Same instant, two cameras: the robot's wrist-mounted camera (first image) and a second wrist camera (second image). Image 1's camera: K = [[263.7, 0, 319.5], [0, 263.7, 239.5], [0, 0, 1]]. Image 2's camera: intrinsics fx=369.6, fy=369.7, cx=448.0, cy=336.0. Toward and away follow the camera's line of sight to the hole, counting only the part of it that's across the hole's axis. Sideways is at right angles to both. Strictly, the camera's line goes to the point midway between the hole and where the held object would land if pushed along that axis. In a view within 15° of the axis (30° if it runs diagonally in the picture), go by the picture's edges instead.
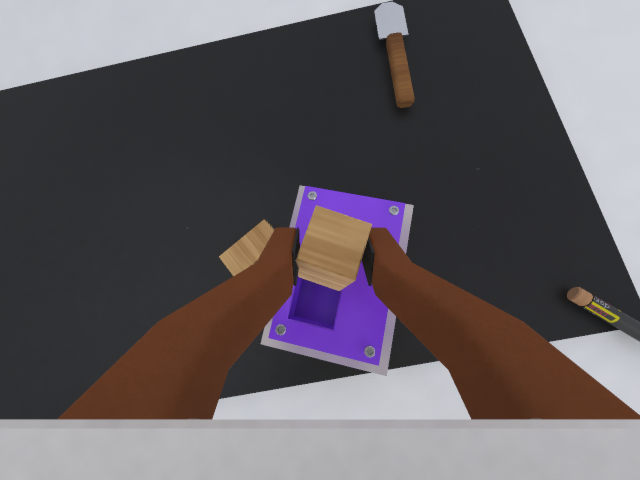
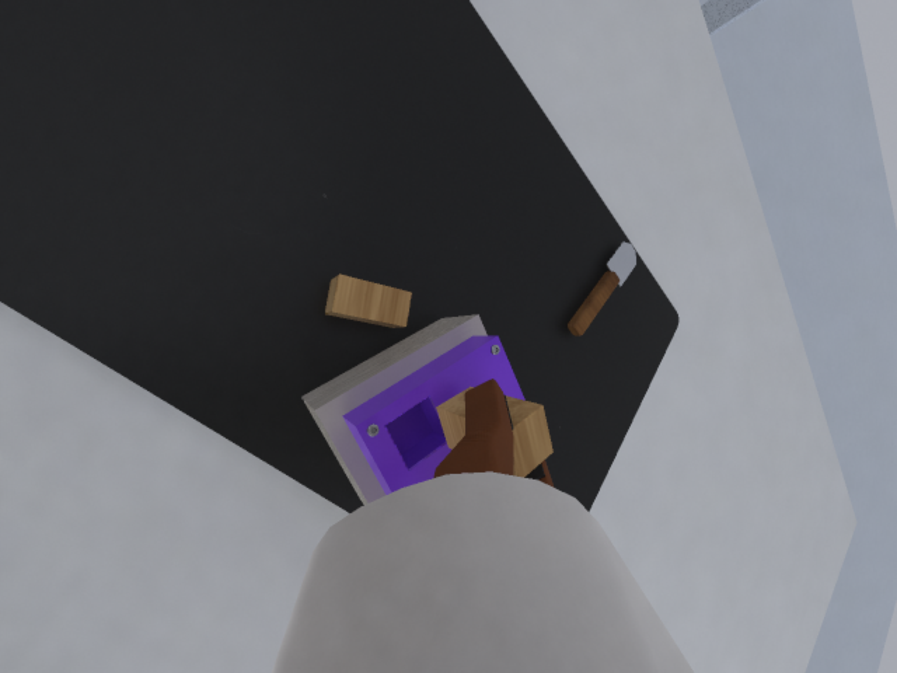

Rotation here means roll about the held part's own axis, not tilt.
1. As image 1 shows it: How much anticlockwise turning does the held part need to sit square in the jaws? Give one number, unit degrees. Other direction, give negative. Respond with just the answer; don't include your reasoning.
19
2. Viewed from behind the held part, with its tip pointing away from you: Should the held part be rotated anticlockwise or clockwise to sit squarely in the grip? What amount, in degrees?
Anticlockwise, 19°
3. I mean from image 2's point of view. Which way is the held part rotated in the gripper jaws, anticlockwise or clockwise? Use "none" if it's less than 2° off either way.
Clockwise
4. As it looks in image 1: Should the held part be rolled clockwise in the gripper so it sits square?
No
